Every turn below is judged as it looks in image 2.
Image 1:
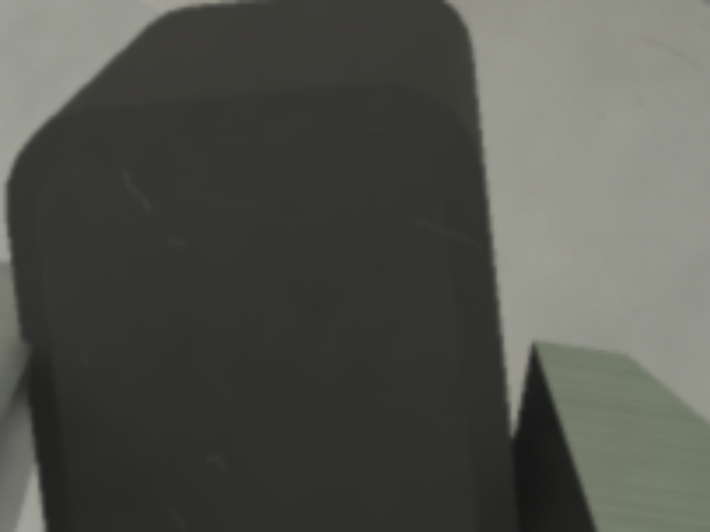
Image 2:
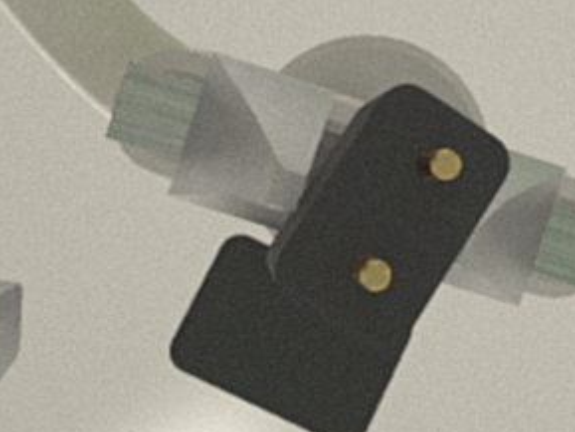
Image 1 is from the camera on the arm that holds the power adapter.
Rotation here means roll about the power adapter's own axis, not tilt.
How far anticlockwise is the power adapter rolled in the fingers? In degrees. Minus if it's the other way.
-15
